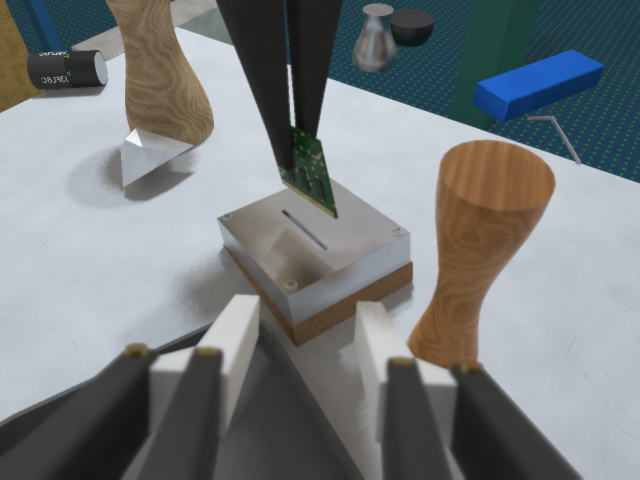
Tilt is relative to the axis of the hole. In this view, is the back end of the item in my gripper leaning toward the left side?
Yes
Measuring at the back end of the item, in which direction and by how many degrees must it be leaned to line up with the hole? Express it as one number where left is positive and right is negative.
-5°
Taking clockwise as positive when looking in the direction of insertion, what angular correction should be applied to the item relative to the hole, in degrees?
4°
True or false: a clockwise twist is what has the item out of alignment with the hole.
False
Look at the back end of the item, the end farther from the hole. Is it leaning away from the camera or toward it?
Toward it
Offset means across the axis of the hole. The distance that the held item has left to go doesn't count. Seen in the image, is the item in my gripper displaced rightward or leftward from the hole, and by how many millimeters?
Rightward, 6 mm
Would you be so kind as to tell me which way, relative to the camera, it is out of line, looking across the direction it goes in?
Toward the camera
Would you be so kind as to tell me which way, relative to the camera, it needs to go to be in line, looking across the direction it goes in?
Away from the camera
